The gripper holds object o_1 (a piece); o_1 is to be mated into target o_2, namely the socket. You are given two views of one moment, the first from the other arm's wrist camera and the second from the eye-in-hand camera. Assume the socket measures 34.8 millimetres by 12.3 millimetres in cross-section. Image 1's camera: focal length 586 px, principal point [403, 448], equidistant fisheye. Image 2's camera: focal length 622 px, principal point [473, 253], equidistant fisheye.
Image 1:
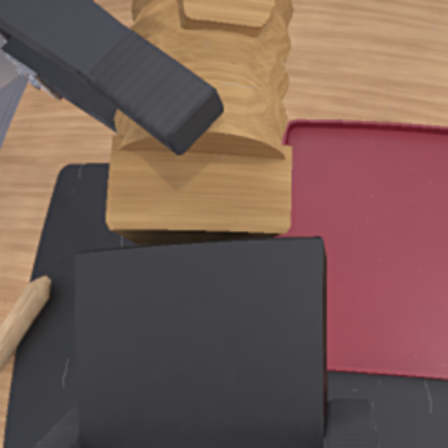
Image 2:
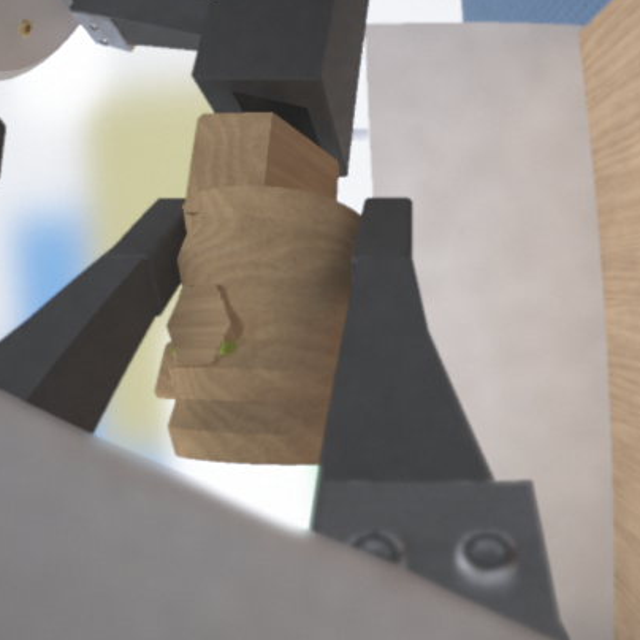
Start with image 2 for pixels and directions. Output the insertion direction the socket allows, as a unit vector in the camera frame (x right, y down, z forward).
[0.03, -0.97, 0.25]

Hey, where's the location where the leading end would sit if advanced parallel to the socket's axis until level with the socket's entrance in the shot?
[284, 128]

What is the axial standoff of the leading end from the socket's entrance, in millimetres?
3.0

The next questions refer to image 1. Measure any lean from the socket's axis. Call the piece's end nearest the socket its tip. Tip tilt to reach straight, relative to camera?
2.7° away from the camera.

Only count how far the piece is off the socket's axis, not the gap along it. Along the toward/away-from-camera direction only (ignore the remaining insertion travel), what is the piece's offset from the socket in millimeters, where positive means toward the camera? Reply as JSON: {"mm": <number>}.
{"mm": -1.1}

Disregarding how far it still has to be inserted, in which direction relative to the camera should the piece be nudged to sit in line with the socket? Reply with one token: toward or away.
toward

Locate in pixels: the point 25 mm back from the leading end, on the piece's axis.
[201, 117]

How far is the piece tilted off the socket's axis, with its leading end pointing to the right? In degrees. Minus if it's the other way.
0.0

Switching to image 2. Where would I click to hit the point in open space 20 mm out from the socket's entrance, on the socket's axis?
[271, 236]

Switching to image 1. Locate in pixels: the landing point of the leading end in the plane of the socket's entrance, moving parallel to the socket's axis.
[194, 253]

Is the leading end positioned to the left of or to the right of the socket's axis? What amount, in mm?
2.8 mm left

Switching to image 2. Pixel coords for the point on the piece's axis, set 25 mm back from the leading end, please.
[271, 277]

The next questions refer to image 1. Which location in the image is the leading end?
[195, 237]

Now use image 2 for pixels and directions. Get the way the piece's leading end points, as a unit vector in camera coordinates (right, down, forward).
[-0.02, -0.97, 0.26]

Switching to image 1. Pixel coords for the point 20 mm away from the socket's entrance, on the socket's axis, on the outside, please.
[213, 150]

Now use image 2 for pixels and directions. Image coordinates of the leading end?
[282, 143]

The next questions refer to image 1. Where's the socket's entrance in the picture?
[209, 252]

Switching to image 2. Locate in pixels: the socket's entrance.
[285, 135]

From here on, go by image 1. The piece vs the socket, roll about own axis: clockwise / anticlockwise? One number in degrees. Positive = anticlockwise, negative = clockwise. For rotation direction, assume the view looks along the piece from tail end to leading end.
23.1

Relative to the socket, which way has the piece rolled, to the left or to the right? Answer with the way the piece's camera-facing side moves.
right

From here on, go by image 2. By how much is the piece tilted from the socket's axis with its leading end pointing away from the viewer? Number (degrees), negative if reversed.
1.3

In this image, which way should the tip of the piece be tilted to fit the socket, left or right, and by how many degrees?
Right, 2.3 degrees

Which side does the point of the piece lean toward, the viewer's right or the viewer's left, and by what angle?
The viewer's left, 2.3°

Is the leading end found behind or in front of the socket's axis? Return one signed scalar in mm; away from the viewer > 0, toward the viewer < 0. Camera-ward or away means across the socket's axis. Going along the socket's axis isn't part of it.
-2.9

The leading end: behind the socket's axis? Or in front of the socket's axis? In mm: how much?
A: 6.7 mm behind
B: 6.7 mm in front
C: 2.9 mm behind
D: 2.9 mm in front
D
